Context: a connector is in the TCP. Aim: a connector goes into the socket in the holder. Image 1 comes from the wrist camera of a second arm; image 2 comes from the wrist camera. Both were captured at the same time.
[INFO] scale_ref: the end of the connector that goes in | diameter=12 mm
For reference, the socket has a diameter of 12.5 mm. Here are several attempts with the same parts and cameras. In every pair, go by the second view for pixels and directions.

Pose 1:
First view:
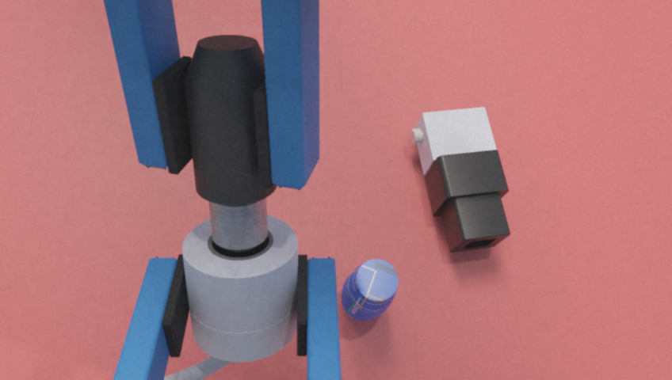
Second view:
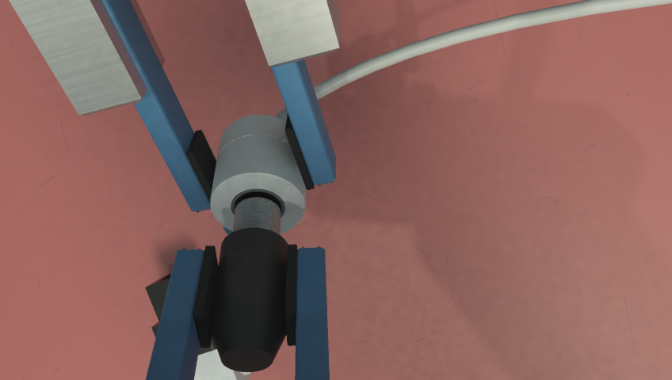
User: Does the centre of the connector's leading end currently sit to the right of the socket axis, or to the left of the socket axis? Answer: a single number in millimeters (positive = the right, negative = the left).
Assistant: 0.0

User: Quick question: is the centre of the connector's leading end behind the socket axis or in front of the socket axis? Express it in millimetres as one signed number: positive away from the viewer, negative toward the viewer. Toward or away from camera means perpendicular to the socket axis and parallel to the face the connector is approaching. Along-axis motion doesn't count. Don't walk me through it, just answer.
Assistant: -0.1

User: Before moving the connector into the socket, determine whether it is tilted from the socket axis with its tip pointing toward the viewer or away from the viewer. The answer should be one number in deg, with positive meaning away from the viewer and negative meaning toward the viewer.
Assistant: 0

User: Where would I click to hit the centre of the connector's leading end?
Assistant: (258, 208)

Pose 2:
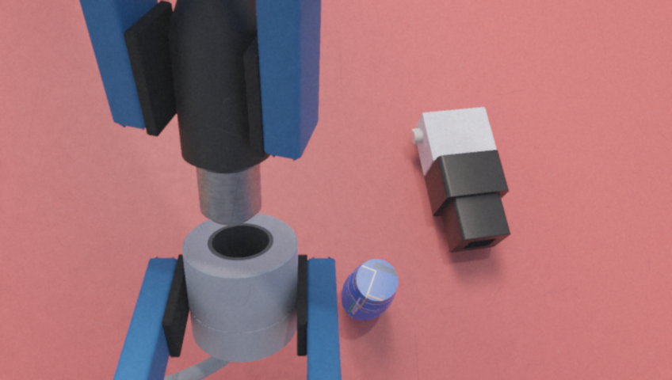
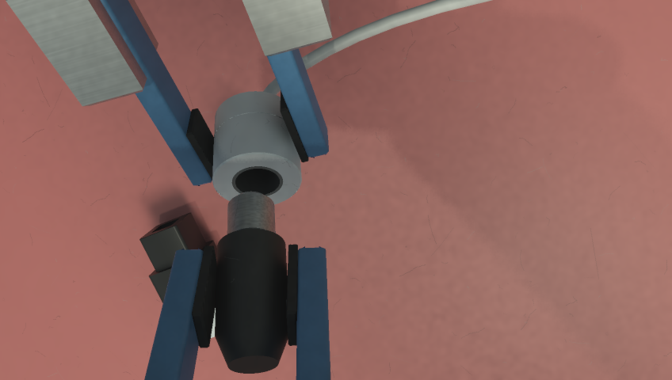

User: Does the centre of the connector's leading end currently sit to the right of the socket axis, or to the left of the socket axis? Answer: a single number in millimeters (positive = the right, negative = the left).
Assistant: -1.9

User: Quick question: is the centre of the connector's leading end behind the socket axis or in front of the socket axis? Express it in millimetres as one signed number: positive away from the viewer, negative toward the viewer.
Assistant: -6.6

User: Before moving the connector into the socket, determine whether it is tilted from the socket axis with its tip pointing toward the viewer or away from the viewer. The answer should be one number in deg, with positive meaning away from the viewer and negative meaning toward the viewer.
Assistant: 0

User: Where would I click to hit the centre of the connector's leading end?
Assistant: (251, 200)

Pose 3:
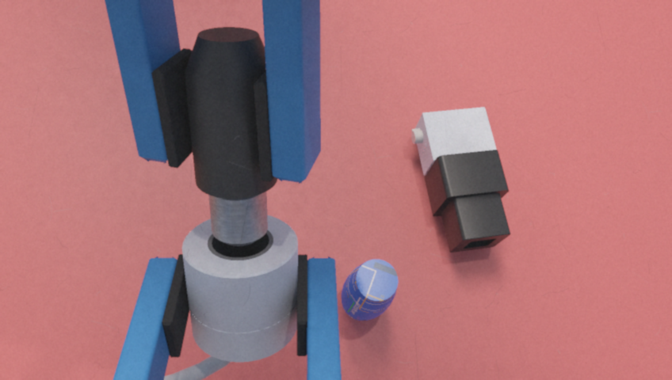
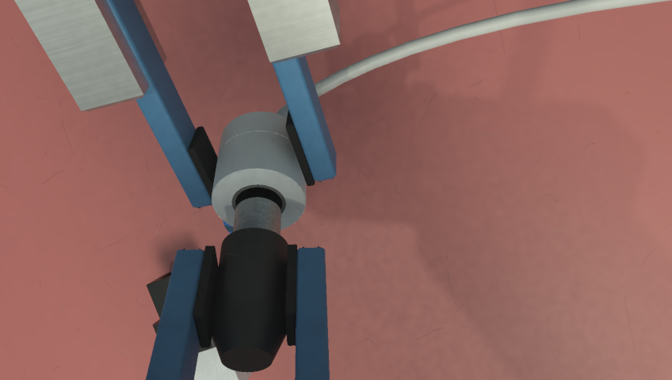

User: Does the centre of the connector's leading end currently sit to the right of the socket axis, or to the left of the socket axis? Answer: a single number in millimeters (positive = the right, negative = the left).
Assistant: 0.0

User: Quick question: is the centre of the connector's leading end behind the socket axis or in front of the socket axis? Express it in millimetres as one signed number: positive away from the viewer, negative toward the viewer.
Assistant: 0.0

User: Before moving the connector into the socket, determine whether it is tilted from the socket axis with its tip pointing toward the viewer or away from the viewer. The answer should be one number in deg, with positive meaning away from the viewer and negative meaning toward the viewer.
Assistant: 0

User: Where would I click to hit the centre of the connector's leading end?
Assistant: (258, 208)
